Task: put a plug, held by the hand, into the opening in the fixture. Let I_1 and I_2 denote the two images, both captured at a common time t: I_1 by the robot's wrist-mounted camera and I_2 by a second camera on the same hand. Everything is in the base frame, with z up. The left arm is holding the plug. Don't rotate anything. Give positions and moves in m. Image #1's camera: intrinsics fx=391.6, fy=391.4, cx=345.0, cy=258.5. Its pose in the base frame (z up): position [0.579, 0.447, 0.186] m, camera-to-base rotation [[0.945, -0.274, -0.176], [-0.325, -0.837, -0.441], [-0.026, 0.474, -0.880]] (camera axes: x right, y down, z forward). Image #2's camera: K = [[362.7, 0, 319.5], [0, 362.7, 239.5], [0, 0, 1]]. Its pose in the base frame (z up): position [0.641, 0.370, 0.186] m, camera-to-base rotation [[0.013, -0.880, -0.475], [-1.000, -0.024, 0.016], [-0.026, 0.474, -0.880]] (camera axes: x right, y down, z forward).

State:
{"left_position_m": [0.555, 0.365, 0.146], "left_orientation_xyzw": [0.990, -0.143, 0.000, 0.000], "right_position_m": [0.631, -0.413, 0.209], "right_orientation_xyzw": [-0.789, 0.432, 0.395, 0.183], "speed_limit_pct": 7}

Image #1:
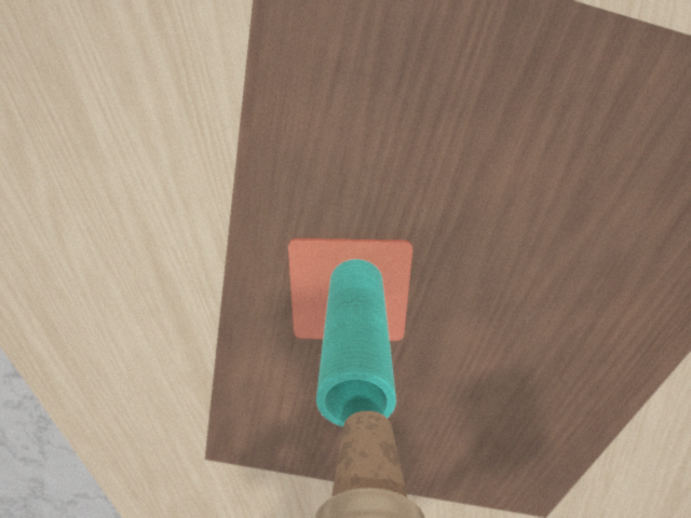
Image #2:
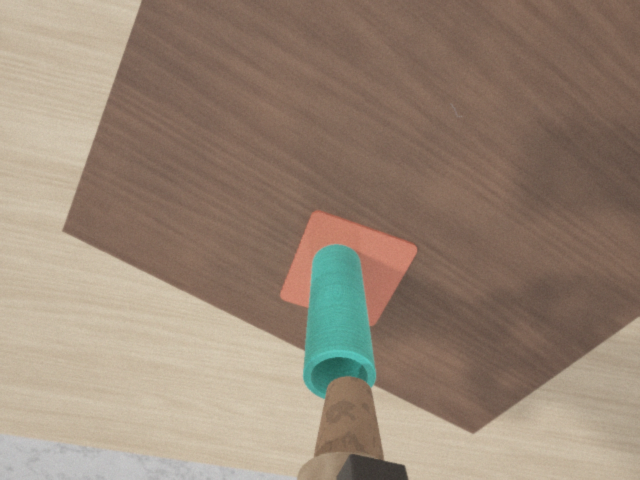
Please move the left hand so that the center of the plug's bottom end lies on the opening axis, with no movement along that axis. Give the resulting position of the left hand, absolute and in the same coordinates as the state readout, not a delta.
[0.553, 0.368, 0.146]
